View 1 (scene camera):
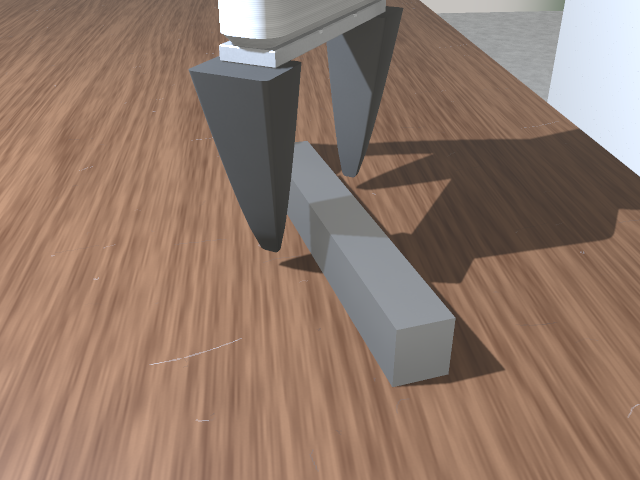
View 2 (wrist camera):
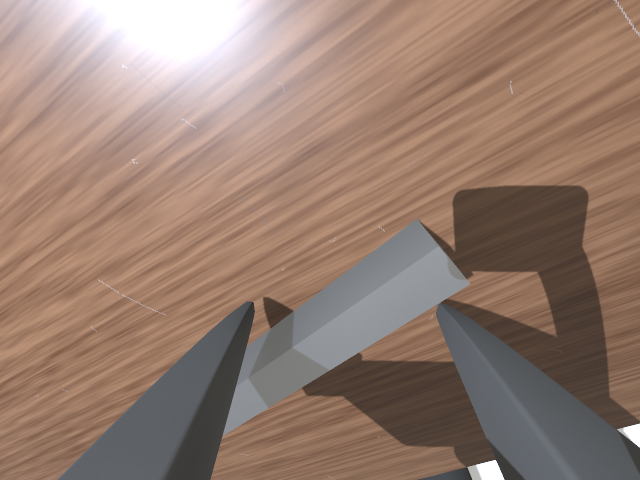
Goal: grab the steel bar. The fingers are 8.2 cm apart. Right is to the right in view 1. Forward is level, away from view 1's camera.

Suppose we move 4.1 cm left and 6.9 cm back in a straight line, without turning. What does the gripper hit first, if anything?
The steel bar
